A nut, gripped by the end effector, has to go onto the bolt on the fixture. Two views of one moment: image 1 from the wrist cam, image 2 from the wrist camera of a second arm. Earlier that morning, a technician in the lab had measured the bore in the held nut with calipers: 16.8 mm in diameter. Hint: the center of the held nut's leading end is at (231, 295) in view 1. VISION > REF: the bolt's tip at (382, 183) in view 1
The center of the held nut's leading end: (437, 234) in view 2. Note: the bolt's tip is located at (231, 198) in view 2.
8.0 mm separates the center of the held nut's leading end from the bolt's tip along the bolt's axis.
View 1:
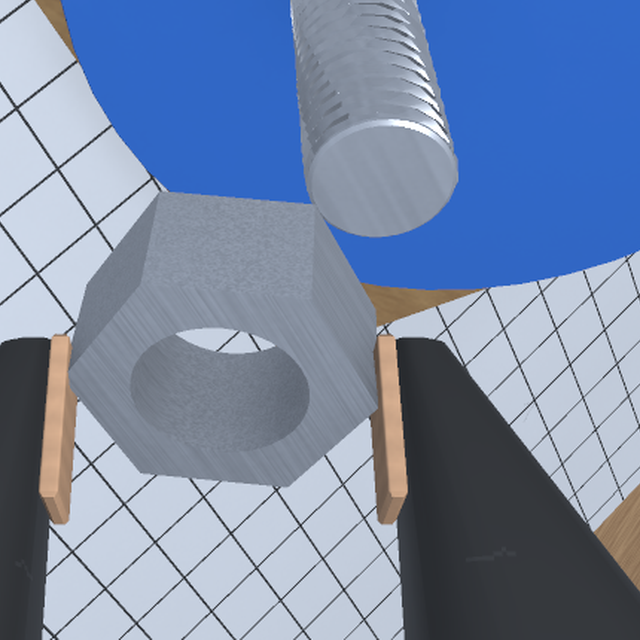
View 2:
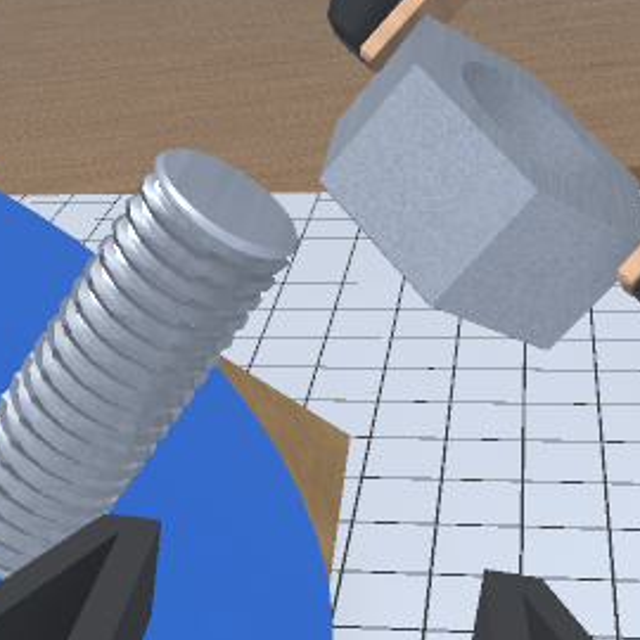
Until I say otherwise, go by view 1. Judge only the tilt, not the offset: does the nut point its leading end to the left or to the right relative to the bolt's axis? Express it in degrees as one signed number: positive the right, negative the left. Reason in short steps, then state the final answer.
Leading end at (231, 295)
10 mm back along its center line: (222, 365)
If it were straight, that would be at (231, 367)
The difference has a component of 8.5 px to the left
At about 10.43 px/mm, that's 8.5 / 10.43 = 0.8 mm
Its back end leans asin(0.8 / 10) = 5° that way, so its leading end points to the right
Answer: 5
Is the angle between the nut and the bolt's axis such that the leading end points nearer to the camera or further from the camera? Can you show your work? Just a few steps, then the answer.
Leading end at (231, 295)
10 mm back along its center line: (222, 365)
If it were straight, that would be at (231, 367)
The difference has a component of 1.9 px nearer to the camera
At about 7.24 px/mm, that's 1.9 / 7.24 = 0.3 mm
Its back end leans asin(0.3 / 10) = 2° that way, so its leading end points further from the camera
Answer: Further
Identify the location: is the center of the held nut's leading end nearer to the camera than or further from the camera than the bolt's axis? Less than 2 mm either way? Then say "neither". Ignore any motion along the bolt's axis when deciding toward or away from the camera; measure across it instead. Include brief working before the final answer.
View 1: leading end at (231, 295), bolt at (382, 183)
View 2: leading end at (437, 234), bolt at (231, 198)
Let g be the gap along the axis, d the offset away from view 1's camera, and s the offset to the right in view 1
s ≈ -16.3 mm
In view 1 it looks 8.6 mm out along the axis: 0.62 g + 0.78 d + 0.08 s = 8.6
In view 2 it looks 8.0 mm out along the axis: 0.93 g + 0.36 d + 0.11 s = 8.0
Solving: g = 8.1 mm, d = 6.3 mm
Answer: Further
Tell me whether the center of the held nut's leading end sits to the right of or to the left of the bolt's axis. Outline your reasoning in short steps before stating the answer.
Leading end at (231, 295), bolt at (382, 183)
Gap along the axis ≈ 8.0 mm
Pushed straight on, it lands at (230, 243)
Its miss has a component of 156.0 px to the left
Scale that way ≈ 9.55 px/mm
Offset = 156.0 / 9.55 = 16.3 mm
Answer: Left
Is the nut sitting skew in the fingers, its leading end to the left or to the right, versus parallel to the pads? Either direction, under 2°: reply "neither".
Right
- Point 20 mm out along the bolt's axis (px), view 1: (405, 320)
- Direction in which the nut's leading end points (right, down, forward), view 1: [0.08, -0.64, 0.77]
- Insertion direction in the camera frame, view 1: [0.00, -0.65, 0.76]
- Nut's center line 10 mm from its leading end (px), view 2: (508, 155)
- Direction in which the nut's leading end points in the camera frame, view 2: [-0.59, 0.68, 0.43]
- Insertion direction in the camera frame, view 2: [-0.54, 0.74, 0.39]
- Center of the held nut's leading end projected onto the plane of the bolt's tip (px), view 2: (388, 298)
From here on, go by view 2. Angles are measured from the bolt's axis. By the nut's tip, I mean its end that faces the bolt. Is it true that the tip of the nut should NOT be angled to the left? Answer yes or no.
yes
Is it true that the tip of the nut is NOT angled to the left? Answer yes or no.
no
